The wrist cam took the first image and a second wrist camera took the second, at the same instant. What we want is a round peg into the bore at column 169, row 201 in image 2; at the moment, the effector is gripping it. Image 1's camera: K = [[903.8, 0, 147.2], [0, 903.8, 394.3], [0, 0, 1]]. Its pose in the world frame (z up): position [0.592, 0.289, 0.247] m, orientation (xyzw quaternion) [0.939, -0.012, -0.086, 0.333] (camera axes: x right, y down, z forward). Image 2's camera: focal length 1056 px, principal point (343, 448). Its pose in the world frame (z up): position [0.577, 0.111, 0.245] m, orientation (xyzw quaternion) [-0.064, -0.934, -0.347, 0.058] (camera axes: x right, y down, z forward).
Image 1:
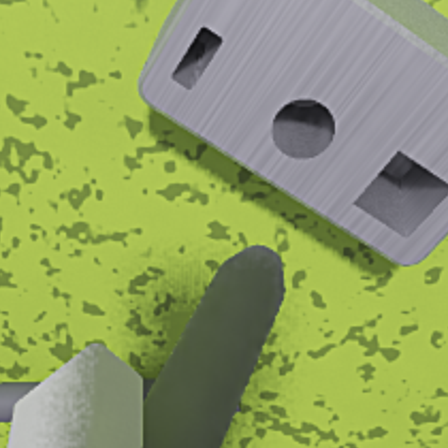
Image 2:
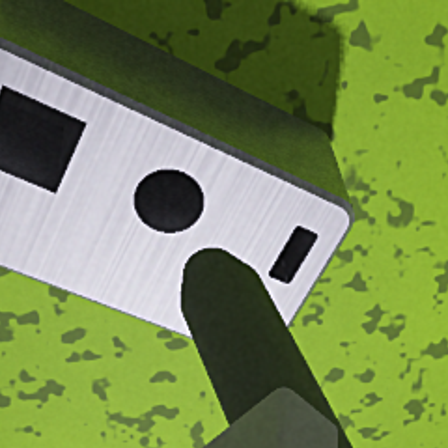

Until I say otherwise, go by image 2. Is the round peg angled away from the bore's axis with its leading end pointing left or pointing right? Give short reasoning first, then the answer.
Leading end at (209, 271)
30 mm back along its center line: (261, 378)
If it were straight, that would be at (222, 382)
The difference has a component of 39.2 px right
At about 7.2 px/mm, that's 39.2 / 7.2 = 5.4 mm
Its back end leans asin(5.4 / 30) = 10° that way, so its leading end points left
Answer: left
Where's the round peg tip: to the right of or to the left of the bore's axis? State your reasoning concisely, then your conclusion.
Leading end at (209, 271), bore at (169, 201)
Gap along the axis ≈ 43.1 mm
Pushed straight in, it lands at (196, 155)
Its miss has a component of 31.4 px right
Scale that way ≈ 5.22 px/mm
Offset = 31.4 / 5.22 = 6.0 mm
Answer: right
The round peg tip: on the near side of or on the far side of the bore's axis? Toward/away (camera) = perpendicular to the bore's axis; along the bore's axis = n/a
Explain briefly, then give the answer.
Image 2: leading end at (209, 271), bore at (169, 201)
Image 1: leading end at (260, 265), bore at (303, 129)
Let g be the gap along the axis, d the offset away from image 2's camera, and s the offset to the right in image 2
s ≈ 6.0 mm
In image 2 it looks 11.1 mm out along the axis: 0.45 g + 0.89 d - 0.03 s = 11.1
In image 1 it looks 24.9 mm out along the axis: 0.39 g - 0.92 d - 0.07 s = 24.9
Solving: g = 43.2 mm, d = -9.2 mm
Answer: near side
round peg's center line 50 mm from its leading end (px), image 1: (180, 427)
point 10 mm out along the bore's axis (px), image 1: (302, 148)
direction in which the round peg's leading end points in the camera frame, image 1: [0.33, -0.59, 0.74]
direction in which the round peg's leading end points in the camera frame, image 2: [-0.33, -0.62, 0.71]
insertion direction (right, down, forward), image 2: [-0.15, -0.64, 0.75]
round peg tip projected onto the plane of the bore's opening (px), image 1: (271, 166)
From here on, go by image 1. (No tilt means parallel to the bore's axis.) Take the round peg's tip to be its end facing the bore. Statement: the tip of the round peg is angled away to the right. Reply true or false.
true
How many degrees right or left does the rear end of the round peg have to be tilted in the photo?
10° right.
